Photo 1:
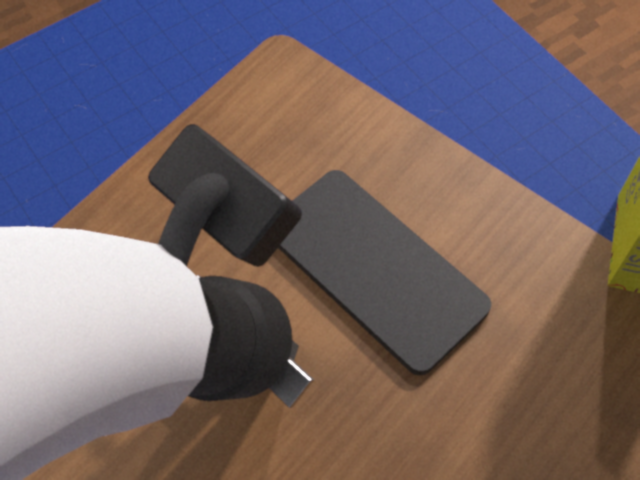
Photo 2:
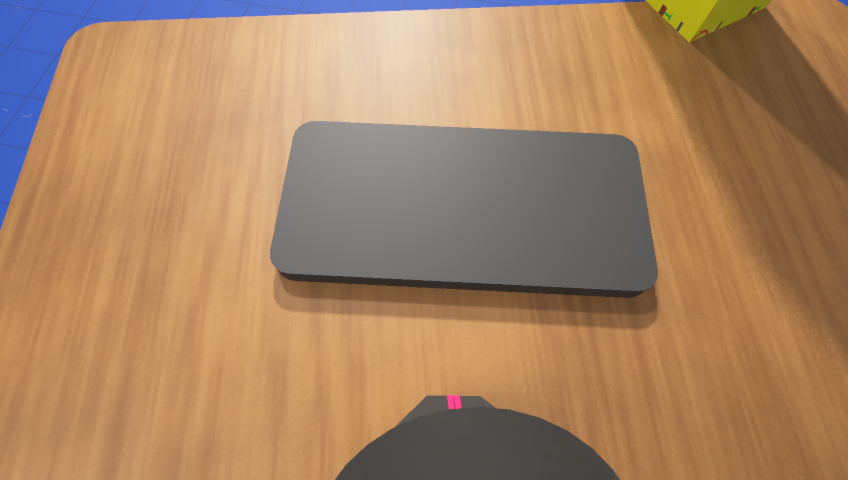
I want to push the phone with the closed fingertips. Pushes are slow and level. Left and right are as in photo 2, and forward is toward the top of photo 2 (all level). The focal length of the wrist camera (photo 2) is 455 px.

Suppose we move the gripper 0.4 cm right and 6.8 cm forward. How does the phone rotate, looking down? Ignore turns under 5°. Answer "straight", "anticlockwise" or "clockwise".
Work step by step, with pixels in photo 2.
The push goes from [453, 407] to [459, 217].
In photo 2, it goes mostly up.
The center of mass is at [462, 204].
The push's line passes through the center of mass.
Pushing up, through the center of mass, slides it with almost no turn.
Answer: straight

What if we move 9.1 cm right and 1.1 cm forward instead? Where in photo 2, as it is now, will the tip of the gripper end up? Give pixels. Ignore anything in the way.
[727, 372]

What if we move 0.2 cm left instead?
[447, 407]

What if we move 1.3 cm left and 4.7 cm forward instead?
[414, 269]
